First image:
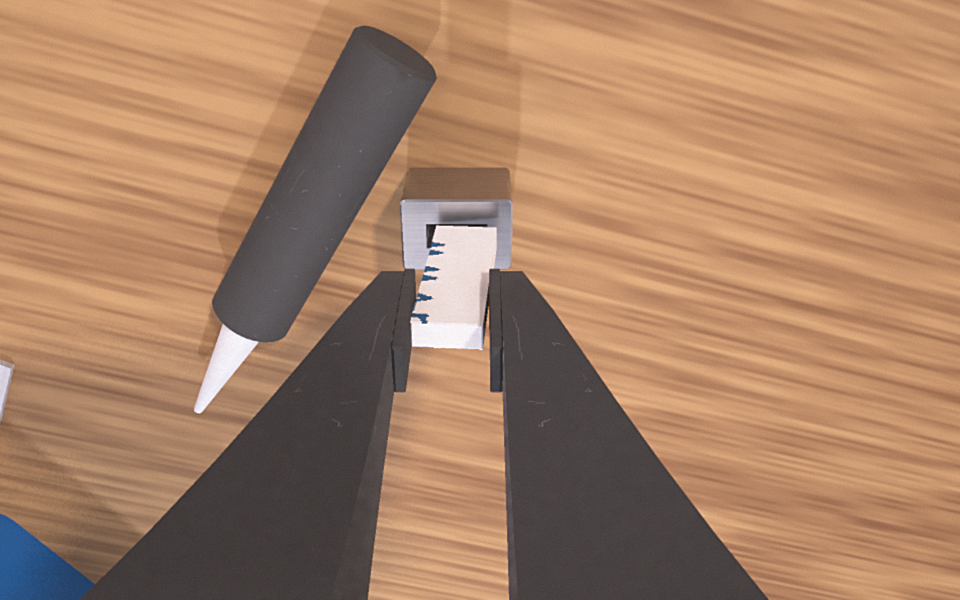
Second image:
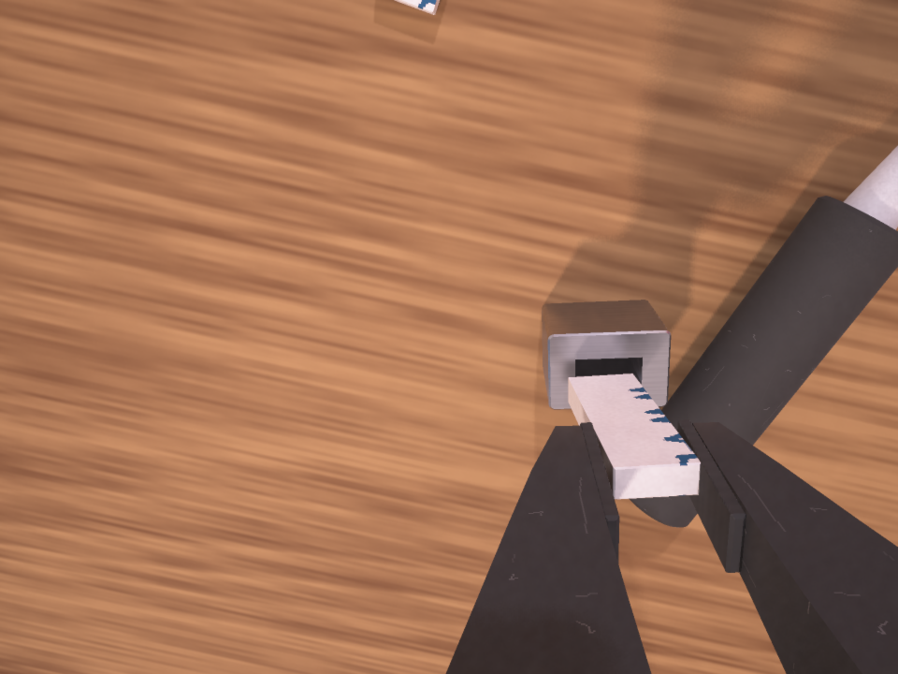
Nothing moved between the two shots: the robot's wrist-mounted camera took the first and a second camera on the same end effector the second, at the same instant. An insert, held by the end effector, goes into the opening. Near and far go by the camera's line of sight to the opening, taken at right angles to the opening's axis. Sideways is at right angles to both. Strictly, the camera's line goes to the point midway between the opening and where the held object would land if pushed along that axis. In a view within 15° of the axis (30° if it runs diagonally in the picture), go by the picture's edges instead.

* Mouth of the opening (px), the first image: (456, 236)
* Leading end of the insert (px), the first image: (466, 237)
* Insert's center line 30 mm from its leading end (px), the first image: (451, 311)
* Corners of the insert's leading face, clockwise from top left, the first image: (436, 225), (496, 227), (496, 249), (437, 247)
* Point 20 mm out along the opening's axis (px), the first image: (454, 277)
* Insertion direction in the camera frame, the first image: [0.00, -0.48, 0.88]
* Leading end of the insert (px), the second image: (600, 387)
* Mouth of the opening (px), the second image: (608, 371)
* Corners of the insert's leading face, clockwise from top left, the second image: (567, 377), (632, 373), (631, 398), (568, 401)
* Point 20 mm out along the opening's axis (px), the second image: (625, 416)
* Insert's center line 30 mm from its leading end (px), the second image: (641, 456)
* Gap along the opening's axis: 4.0 mm
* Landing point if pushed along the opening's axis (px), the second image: (597, 379)
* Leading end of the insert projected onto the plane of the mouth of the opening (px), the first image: (467, 229)
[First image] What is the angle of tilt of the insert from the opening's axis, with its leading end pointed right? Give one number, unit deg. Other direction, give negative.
4
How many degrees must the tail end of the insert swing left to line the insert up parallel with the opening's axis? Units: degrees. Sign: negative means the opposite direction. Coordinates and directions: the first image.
-4
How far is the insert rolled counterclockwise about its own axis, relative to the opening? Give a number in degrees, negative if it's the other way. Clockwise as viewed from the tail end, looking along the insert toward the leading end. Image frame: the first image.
0
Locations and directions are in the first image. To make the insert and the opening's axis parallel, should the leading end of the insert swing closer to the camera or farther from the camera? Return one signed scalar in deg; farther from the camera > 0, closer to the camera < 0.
3
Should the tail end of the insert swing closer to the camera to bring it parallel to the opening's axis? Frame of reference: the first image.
Yes
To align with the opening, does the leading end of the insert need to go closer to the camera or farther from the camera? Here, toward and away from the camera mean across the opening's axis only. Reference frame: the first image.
Farther
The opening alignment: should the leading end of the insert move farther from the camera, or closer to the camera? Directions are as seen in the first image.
Farther
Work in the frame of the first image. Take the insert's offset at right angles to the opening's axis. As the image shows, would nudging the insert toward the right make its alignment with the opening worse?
Yes
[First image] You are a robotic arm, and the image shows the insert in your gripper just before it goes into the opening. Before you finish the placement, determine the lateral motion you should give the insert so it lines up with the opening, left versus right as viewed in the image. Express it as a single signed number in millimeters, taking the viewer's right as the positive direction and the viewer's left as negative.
-2.2 mm
